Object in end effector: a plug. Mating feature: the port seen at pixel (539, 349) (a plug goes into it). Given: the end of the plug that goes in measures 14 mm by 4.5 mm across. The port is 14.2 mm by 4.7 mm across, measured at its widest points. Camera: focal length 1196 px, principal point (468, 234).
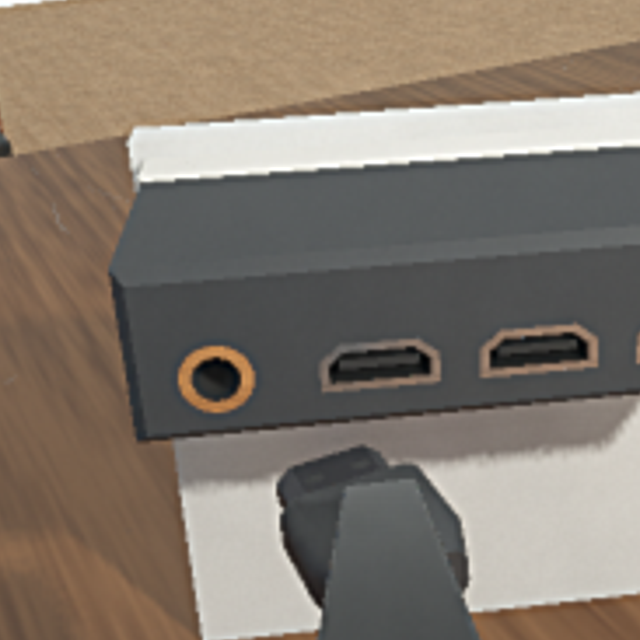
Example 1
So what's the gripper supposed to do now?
Tilt the plug's back end 18° left and 4° toward the camera, pivoting on its leading end. Move the plug 30.9 mm right and 2.1 mm toward the camera. Then slide it straight in.
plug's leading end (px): (327, 469)
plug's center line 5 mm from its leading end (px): (341, 489)
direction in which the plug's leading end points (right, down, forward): [-0.44, -0.34, 0.83]
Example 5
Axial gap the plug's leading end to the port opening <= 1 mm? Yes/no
no
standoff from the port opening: 15.6 mm
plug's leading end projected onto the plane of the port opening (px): (325, 407)
